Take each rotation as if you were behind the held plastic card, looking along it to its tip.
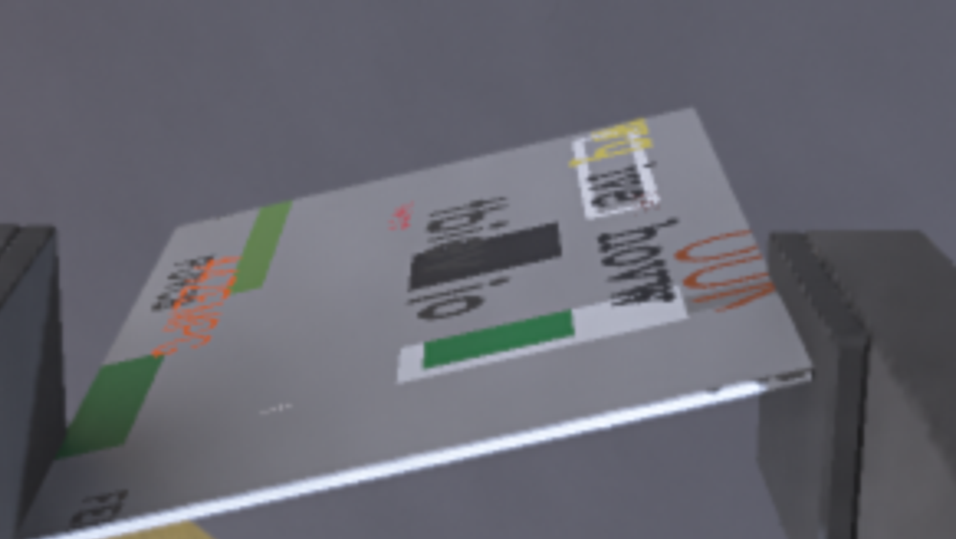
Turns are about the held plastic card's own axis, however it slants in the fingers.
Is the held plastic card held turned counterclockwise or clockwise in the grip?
Counterclockwise
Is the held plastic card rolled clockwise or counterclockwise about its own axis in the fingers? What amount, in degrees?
Counterclockwise, 14 degrees
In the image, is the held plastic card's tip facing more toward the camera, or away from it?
Away
